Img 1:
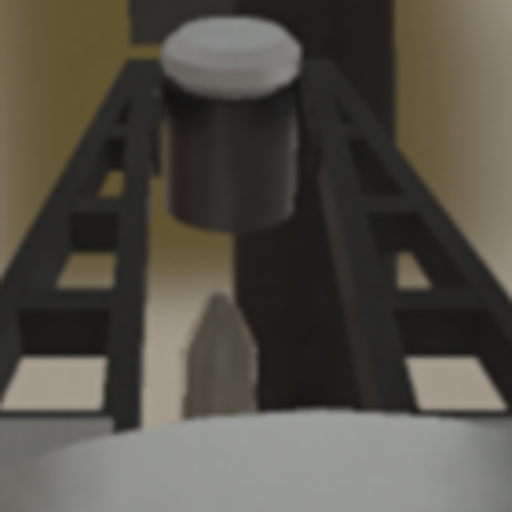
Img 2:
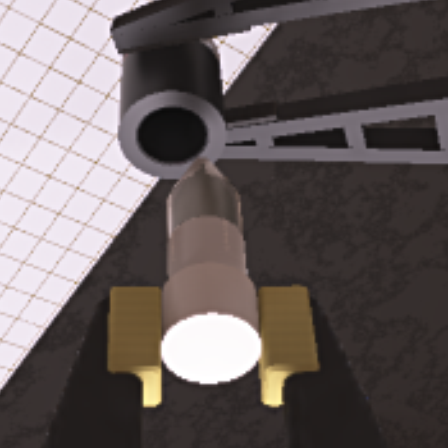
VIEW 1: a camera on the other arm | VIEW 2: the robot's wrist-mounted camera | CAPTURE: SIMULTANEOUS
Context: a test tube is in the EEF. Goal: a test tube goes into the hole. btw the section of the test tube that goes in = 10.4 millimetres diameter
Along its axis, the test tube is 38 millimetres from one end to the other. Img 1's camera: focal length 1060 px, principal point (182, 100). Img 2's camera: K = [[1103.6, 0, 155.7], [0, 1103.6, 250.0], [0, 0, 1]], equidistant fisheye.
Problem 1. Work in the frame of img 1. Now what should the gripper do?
Shift the test tube 1.0 mm right and 4.9 mm to the far side. Then push it straight in.
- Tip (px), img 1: (219, 291)
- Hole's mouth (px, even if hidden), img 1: (228, 203)
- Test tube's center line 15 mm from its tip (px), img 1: (217, 384)
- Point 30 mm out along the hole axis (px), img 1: (225, 389)
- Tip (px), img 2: (201, 163)
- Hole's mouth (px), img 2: (172, 136)
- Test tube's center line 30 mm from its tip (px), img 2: (208, 303)
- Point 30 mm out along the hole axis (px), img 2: (174, 263)
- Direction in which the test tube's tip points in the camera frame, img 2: [0.00, -0.66, 0.75]
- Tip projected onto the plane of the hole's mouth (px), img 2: (199, 122)
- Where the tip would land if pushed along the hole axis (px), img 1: (220, 219)

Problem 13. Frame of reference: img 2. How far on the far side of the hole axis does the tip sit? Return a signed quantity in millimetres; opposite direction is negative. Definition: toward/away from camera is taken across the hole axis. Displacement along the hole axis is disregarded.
-2.5

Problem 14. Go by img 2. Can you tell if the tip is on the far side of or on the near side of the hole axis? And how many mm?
Near side, 2.5 mm
